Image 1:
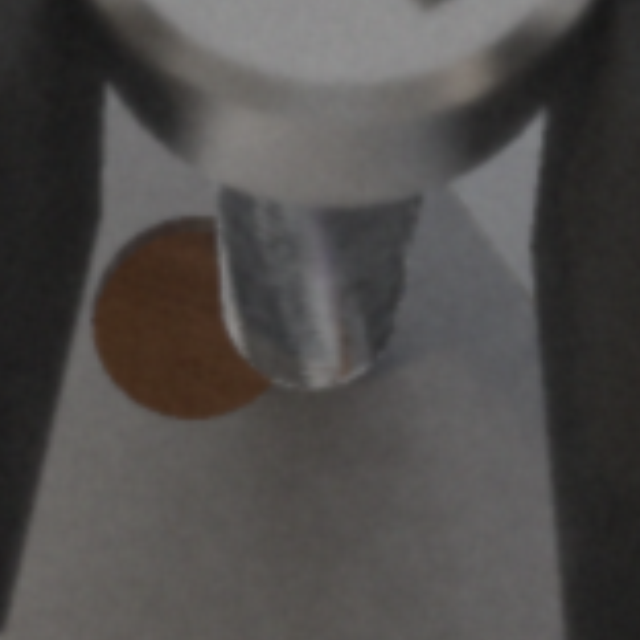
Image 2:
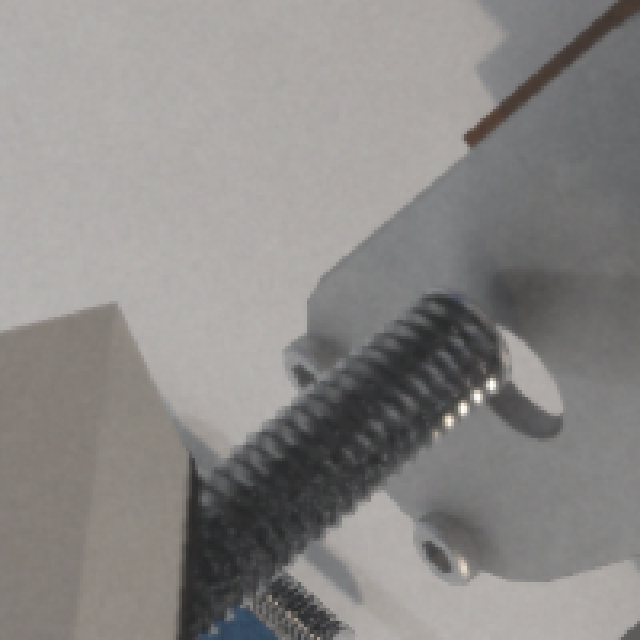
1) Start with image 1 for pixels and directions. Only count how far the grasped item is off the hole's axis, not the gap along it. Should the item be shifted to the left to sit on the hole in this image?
Yes

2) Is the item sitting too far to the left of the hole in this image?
No

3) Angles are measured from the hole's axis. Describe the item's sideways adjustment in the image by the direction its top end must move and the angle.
Right, 2°

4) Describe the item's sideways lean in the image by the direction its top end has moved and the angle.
Left, 2°

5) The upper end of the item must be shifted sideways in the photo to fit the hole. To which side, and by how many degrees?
Right, 2°
